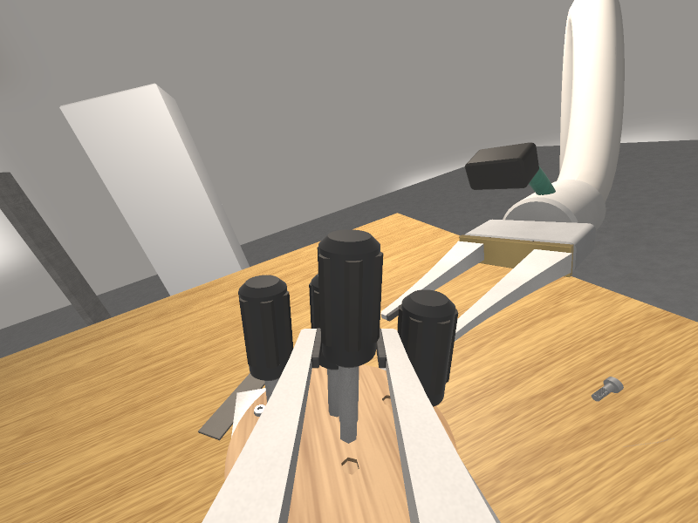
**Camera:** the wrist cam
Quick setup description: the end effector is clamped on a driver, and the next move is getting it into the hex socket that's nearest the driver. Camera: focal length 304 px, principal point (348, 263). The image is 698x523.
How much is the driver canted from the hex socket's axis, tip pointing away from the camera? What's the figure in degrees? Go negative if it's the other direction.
+1
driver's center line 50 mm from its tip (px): (349, 337)
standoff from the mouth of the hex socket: 17.5 mm

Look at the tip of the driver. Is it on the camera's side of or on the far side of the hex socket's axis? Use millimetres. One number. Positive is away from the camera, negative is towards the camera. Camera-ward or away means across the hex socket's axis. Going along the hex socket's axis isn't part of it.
+0.2
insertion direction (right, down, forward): [0.00, 0.94, 0.34]
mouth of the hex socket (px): (350, 465)

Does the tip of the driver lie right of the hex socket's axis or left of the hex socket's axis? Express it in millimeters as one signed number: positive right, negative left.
-0.7

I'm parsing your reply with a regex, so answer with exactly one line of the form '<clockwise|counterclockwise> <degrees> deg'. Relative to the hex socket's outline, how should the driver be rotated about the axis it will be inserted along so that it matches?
counterclockwise 14 deg

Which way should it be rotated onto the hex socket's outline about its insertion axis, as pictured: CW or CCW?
CCW
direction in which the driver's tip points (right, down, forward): [0.00, 0.93, 0.37]
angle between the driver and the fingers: 89°
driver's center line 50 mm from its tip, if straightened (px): (348, 335)
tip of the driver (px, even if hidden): (348, 436)
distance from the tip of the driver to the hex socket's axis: 0.8 mm
